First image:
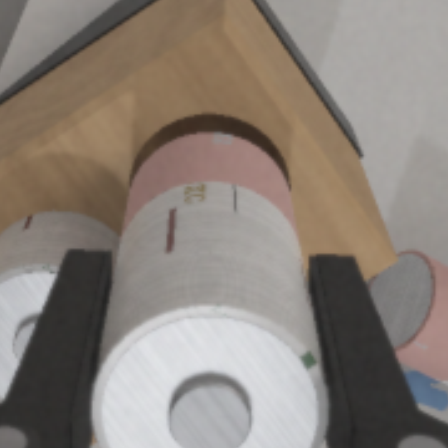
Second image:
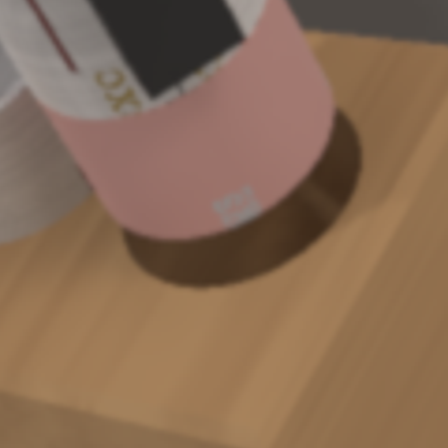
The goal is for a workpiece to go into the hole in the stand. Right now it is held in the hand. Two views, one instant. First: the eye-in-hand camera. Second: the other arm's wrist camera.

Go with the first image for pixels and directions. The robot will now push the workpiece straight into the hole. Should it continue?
Yes. It's lined up and straight, so push it straight in.
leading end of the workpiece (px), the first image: [209, 208]
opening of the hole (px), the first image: [209, 190]
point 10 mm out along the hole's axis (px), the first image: [209, 218]
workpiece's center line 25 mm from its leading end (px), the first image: [209, 292]
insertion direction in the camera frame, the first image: [0.01, -0.21, 0.98]
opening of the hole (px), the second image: [239, 187]
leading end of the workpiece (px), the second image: [214, 143]
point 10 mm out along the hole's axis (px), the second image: [203, 124]
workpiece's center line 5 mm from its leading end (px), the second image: [196, 111]
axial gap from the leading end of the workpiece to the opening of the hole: 7.0 mm
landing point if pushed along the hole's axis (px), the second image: [240, 187]
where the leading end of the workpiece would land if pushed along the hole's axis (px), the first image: [209, 190]
